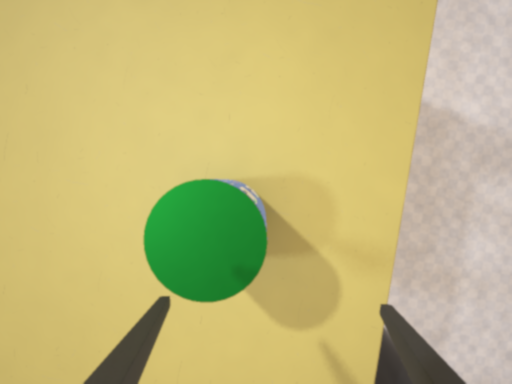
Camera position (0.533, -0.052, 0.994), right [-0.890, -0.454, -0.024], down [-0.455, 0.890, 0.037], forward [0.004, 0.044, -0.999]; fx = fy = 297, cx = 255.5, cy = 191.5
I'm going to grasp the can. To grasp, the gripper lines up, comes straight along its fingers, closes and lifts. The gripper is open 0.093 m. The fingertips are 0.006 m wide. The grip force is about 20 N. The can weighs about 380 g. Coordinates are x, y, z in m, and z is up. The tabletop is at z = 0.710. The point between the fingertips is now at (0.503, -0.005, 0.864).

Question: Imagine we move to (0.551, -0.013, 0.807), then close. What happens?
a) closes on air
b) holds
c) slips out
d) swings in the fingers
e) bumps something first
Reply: b

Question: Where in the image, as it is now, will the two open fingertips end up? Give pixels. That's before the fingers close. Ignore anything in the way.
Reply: (137, 219) and (282, 224)

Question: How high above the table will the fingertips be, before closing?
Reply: 0.097 m

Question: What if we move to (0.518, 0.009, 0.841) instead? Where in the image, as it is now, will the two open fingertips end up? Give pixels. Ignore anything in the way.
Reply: (147, 293) and (324, 299)
